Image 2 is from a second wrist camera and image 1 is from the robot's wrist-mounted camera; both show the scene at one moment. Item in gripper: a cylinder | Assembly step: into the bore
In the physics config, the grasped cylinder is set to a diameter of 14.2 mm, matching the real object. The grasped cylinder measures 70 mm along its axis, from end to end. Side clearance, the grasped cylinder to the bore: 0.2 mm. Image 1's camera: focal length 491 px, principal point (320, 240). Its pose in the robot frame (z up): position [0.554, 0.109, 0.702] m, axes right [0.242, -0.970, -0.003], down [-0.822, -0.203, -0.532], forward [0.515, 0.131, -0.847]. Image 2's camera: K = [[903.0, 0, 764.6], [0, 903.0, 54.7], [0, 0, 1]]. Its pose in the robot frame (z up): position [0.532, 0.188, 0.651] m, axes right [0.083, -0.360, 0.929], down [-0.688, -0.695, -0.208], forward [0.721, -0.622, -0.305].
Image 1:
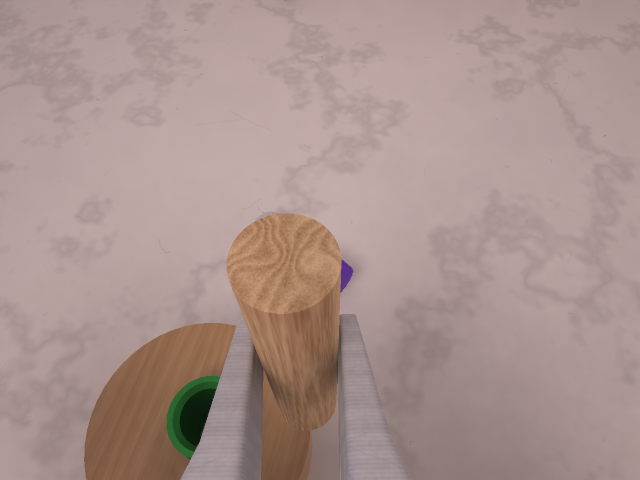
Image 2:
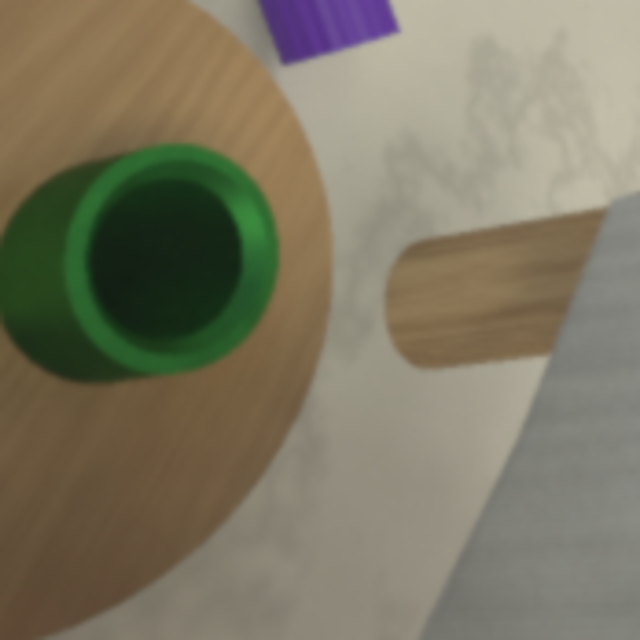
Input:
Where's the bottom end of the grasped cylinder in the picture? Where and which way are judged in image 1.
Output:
(307, 399)

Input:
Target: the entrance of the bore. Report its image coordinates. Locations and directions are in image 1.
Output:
(207, 416)

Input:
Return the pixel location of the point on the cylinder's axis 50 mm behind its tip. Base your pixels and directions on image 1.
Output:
(294, 321)

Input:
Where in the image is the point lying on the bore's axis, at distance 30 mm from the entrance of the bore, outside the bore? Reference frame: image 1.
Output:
(177, 381)

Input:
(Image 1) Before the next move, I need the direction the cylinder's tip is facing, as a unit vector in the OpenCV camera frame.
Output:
[0.02, 0.52, 0.85]

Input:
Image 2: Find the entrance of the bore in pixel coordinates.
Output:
(184, 255)

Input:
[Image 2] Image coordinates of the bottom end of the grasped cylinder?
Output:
(431, 303)

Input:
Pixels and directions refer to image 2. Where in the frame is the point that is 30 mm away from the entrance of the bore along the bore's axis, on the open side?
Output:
(459, 202)

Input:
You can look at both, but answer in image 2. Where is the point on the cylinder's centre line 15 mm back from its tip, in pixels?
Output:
(544, 285)

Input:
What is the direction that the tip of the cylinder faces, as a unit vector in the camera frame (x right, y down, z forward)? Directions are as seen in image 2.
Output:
[-0.92, 0.21, 0.32]

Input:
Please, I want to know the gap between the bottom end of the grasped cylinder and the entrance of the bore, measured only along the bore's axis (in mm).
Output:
6.2 mm

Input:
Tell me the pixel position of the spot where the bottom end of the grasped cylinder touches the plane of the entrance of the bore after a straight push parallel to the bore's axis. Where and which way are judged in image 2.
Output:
(386, 309)

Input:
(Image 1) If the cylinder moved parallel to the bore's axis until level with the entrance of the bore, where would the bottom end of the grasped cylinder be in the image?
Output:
(308, 406)

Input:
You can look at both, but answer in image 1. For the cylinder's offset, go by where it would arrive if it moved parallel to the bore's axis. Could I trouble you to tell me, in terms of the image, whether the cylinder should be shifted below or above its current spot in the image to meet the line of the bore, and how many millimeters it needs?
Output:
Below, 2.4 mm

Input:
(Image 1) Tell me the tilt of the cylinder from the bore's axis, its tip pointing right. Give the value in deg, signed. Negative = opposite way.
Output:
1

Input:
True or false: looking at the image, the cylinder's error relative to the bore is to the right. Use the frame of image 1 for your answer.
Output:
True
